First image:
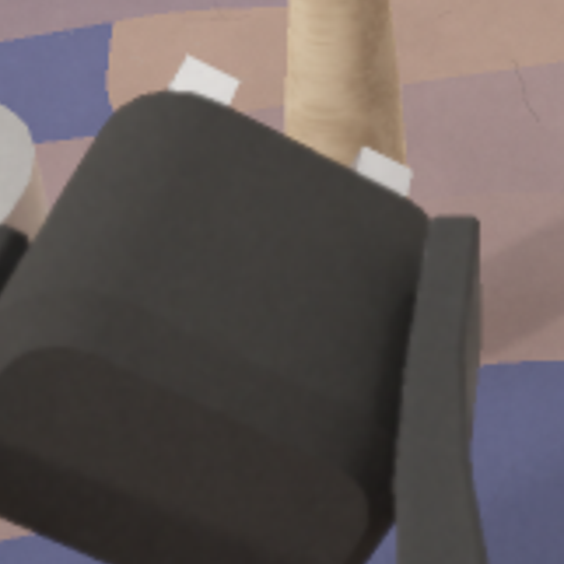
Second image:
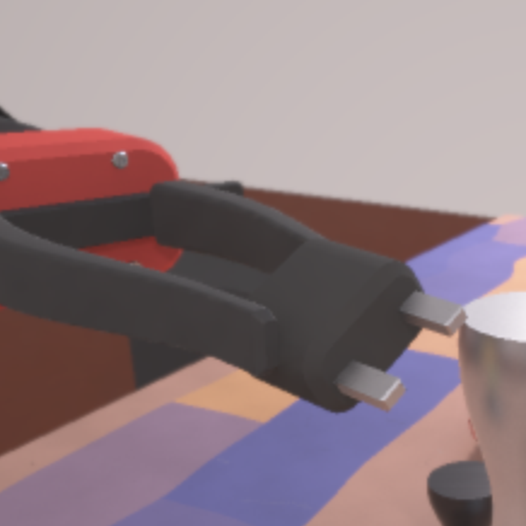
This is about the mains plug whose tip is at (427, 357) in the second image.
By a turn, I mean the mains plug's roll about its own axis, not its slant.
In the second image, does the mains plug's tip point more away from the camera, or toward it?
Toward
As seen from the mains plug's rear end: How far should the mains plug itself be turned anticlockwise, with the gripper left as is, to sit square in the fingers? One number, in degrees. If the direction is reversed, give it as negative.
32
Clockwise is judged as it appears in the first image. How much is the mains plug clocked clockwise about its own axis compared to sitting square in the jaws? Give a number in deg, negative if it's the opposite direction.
32
